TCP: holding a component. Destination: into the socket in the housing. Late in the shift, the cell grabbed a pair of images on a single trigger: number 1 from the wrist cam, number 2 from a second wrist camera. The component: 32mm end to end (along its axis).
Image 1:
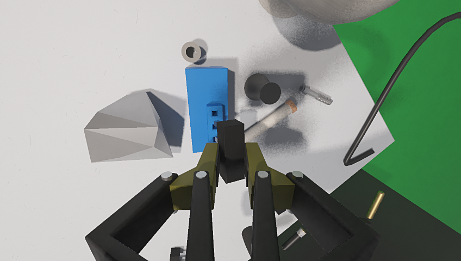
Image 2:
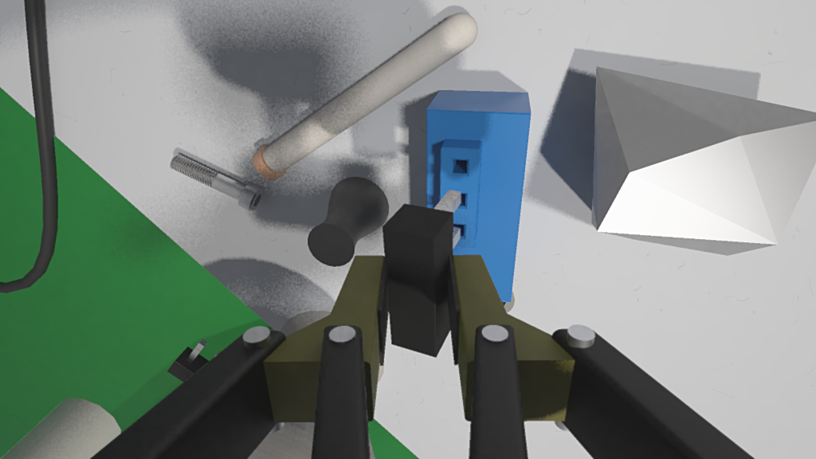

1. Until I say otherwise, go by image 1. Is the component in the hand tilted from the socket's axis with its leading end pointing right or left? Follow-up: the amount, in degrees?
left, 13°

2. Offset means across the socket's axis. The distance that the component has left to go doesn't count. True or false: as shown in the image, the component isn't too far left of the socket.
False

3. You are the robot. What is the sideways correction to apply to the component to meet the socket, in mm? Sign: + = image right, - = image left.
+1.2 mm
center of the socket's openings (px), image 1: [215, 127]
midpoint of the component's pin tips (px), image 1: [217, 138]
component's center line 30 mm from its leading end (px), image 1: [233, 153]
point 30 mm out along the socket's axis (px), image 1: [220, 141]
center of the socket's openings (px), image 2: [458, 200]
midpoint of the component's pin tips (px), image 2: [454, 232]
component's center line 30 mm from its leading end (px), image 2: [414, 291]
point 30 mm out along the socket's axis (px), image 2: [447, 242]
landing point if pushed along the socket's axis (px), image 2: [462, 200]
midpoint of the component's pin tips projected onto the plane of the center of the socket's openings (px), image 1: [214, 127]
